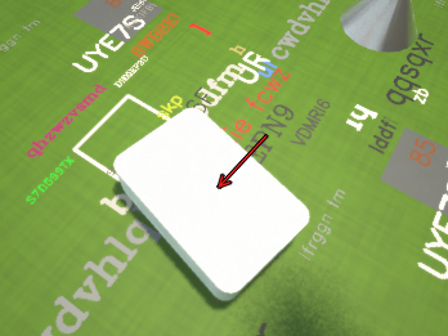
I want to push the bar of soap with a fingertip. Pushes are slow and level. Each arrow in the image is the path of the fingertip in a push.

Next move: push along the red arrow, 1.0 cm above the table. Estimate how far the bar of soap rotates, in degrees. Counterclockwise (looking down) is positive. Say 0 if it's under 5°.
0
